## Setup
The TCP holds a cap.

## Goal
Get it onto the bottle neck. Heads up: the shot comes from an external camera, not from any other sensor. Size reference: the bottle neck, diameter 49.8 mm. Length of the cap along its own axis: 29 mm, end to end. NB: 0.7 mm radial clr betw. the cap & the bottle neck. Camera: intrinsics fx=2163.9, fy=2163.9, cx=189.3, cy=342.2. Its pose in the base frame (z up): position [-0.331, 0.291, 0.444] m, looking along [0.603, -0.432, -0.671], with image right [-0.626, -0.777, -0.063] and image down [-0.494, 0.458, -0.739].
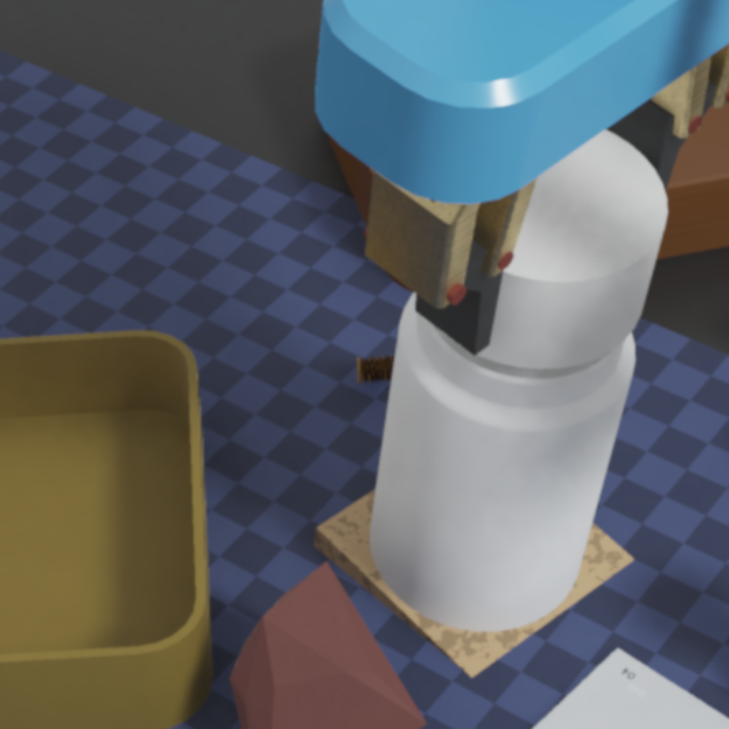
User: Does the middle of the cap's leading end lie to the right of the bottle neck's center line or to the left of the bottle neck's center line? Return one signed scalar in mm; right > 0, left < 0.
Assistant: -0.2
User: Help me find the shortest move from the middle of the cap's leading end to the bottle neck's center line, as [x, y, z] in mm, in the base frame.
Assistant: [-0.3, 0.0, 0.0]
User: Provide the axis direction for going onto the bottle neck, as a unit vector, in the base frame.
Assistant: [0.14, 0.00, -0.99]
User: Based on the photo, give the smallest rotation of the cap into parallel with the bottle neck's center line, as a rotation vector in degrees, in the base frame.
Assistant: [0, 0, 0]
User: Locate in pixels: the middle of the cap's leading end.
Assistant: [528, 282]
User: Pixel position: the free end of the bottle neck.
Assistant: [524, 303]
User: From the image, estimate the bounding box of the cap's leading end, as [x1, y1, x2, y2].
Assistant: [413, 201, 642, 369]
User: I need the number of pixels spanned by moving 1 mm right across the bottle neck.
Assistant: 4.2
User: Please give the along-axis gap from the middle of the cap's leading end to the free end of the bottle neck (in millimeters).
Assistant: 6.8
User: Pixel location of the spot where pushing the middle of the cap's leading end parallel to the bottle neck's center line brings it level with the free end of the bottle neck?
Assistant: [524, 302]
